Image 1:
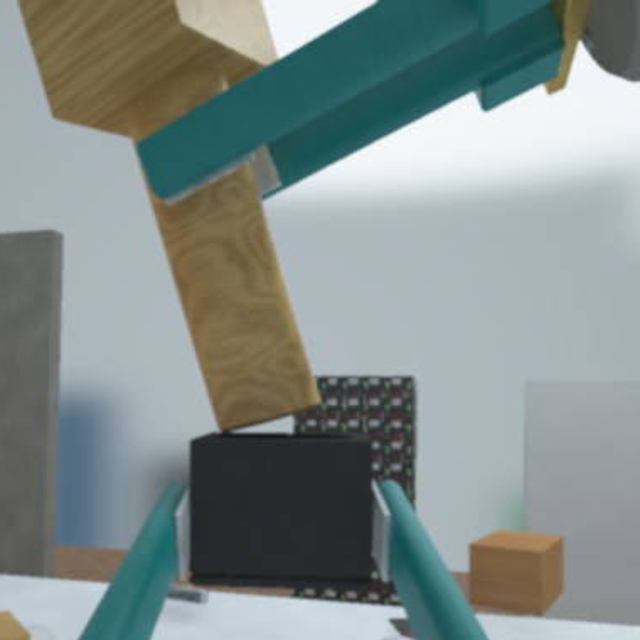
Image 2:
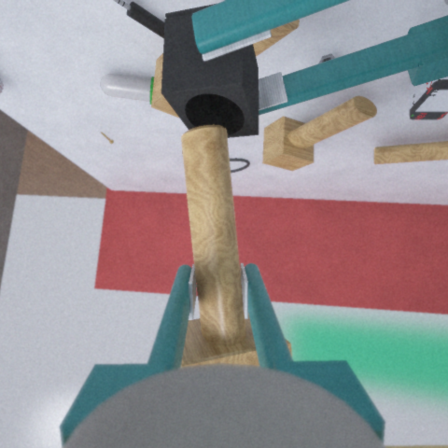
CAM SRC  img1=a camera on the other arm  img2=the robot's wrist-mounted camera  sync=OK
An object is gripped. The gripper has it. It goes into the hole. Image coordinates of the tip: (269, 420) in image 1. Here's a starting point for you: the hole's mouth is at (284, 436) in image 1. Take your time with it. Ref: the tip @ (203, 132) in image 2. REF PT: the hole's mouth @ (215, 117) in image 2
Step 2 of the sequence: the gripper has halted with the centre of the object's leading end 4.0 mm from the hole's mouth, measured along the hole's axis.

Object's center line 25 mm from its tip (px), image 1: (243, 334)
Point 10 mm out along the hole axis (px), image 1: (284, 398)
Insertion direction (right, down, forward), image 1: [-0.01, 1.00, 0.01]
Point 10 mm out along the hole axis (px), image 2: (215, 138)
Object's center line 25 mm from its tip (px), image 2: (208, 187)
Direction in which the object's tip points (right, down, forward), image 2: [-0.10, -0.99, -0.08]
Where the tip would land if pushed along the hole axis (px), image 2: (203, 123)
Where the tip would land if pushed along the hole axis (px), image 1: (268, 434)

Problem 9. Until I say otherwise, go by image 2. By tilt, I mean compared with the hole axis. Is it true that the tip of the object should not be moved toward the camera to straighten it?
Yes

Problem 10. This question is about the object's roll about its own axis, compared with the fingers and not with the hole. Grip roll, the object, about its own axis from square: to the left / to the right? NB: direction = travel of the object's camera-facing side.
Right

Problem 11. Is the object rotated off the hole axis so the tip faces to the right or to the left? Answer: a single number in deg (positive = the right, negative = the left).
-7

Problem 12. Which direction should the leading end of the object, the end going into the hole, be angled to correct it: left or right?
right

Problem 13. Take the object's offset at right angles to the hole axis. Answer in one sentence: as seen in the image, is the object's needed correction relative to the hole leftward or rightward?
Its needed correction is rightward.

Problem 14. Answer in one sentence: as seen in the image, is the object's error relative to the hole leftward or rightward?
Its error is leftward.

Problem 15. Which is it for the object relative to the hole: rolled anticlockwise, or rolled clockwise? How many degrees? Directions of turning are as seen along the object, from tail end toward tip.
Clockwise, 28 degrees

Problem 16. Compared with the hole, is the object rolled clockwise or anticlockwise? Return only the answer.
Clockwise

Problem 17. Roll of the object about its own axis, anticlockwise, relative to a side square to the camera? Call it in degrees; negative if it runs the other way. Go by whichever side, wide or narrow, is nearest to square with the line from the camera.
-13

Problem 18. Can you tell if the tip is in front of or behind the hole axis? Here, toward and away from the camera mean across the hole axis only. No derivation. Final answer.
Behind

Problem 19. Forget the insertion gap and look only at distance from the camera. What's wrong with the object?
Too far from the camera.

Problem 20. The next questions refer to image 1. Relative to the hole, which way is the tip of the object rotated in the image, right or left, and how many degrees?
Right, 17 degrees

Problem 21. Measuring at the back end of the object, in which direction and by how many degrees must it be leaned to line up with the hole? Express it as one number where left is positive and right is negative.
-17°
